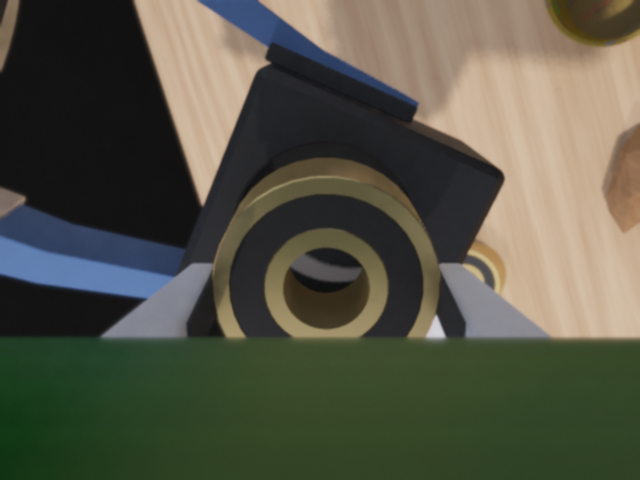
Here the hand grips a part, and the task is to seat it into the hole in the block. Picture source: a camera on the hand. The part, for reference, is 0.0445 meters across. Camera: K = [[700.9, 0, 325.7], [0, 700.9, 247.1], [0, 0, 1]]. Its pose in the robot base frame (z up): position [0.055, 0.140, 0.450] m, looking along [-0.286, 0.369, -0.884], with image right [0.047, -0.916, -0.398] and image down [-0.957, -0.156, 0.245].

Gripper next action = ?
It's lined up and straight, so guide it straight in.

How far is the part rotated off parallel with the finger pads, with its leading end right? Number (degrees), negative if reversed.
0

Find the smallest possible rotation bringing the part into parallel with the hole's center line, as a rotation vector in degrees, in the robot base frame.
[0, 0, 0]

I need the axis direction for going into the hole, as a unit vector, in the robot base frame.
[0.00, 0.40, -0.92]

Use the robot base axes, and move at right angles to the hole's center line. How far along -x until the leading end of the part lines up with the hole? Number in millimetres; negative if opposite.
0

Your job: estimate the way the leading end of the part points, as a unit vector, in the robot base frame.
[0.00, 0.40, -0.92]
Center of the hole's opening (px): (325, 234)
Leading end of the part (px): (325, 257)
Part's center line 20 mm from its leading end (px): (326, 288)
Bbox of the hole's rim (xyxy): [234, 143, 416, 319]
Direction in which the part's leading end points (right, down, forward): [0.00, -0.29, 0.96]
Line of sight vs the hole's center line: 16°
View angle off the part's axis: 18°
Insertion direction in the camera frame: [0.00, -0.29, 0.96]
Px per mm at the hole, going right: 4.0
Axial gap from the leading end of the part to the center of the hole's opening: 20 mm
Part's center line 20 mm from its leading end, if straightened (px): (326, 288)
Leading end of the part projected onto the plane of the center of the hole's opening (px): (325, 233)
